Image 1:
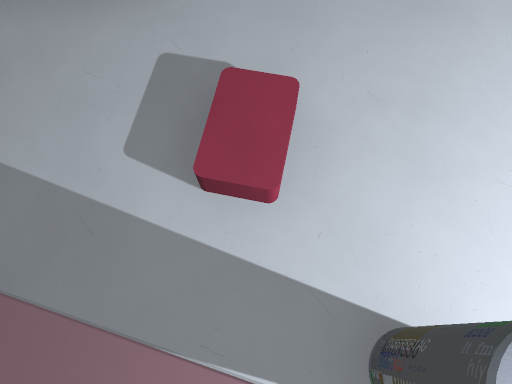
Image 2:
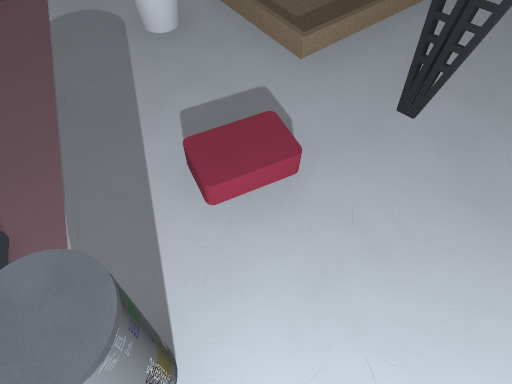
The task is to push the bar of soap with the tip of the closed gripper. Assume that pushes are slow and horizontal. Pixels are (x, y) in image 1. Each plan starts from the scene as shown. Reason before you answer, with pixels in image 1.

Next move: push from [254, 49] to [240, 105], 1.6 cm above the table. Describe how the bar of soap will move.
Center of mass: [249, 133]
Looking along the push, its line passes 1.1 cm right of the center of mass.
Pushing on the right turns it counterclockwise.
Answer: It slides, and turns counterclockwise by about 10° (seen from above).

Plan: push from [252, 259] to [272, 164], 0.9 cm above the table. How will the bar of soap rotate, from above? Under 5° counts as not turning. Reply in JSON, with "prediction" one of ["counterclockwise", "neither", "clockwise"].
Center of mass: [249, 133]
Looking along the push, its line passes 2.1 cm right of the center of mass.
Pushing on the right turns it counterclockwise.
Answer: {"prediction": "counterclockwise"}

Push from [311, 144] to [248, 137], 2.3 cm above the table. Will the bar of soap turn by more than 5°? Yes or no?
Center of mass: [249, 133]
Looking along the push, its line passes 0.8 cm left of the center of mass.
Pushing on the left turns it clockwise.
Answer: Yes

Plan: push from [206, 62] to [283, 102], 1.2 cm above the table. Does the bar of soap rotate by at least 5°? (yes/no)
Center of mass: [249, 133]
Looking along the push, its line passes 3.8 cm left of the center of mass.
Pushing on the left turns it clockwise.
Answer: yes

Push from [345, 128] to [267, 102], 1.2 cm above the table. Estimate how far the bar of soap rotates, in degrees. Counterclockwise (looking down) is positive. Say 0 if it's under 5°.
Center of mass: [249, 133]
Looking along the push, its line passes 3.1 cm right of the center of mass.
Pushing on the right turns it counterclockwise.
Answer: 28

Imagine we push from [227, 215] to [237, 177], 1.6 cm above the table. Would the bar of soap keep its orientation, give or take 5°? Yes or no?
Center of mass: [249, 133]
Looking along the push, its line passes 0.1 cm left of the center of mass.
That leaves almost no lever to turn it.
Answer: Yes

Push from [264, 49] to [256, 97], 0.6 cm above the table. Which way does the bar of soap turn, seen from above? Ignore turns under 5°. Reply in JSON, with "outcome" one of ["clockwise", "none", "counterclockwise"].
Center of mass: [249, 133]
The line of the push goes through the center of mass.
That leaves almost no lever to turn it.
Answer: {"outcome": "none"}

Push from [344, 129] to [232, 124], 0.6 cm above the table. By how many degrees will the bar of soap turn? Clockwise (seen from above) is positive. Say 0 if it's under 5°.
Center of mass: [249, 133]
Looking along the push, its line passes 1.2 cm right of the center of mass.
Pushing on the right turns it counterclockwise.
Answer: -50
